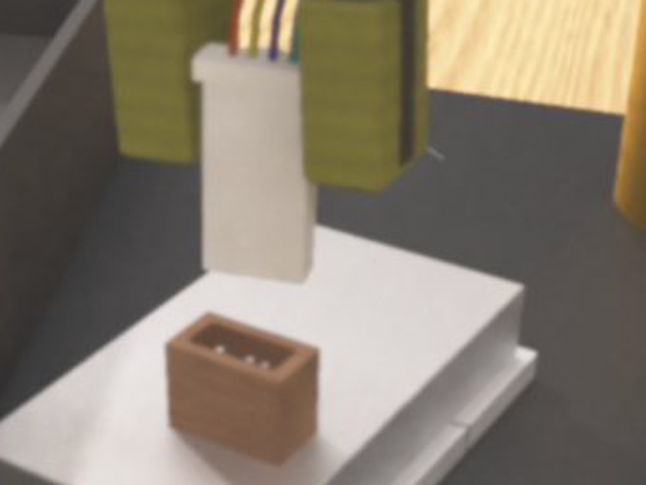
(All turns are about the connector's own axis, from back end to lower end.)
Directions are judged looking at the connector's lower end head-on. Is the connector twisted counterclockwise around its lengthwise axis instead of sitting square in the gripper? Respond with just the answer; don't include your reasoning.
no

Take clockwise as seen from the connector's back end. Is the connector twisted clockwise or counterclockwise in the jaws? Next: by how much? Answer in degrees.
counterclockwise, 12°

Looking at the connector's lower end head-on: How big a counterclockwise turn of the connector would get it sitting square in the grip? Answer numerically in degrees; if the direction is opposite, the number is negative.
12

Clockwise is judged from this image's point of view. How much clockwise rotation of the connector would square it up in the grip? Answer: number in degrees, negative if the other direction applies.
12

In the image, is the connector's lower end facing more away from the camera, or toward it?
away
